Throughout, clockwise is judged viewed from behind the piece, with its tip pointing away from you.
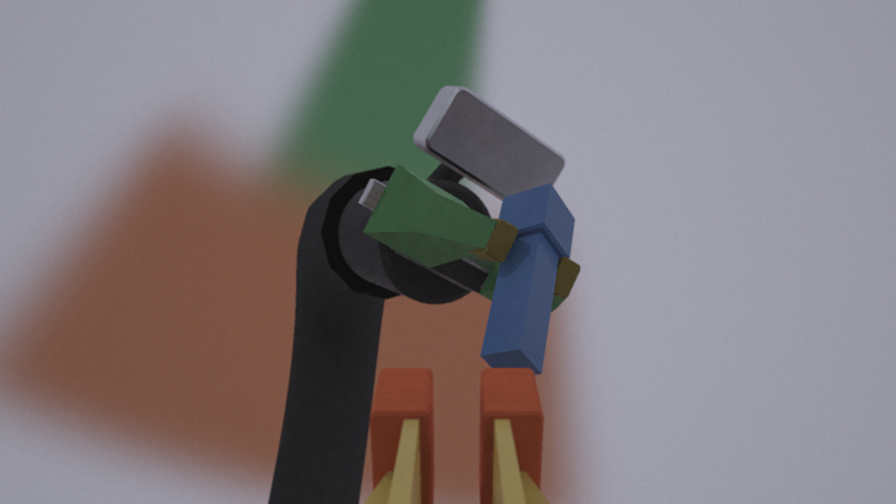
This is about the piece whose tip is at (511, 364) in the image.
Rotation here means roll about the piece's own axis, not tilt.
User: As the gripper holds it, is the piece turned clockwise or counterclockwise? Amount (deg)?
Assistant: counterclockwise, 21°
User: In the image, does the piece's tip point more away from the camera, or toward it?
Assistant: toward
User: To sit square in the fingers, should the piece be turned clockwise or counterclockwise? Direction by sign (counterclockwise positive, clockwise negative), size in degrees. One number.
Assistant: -21
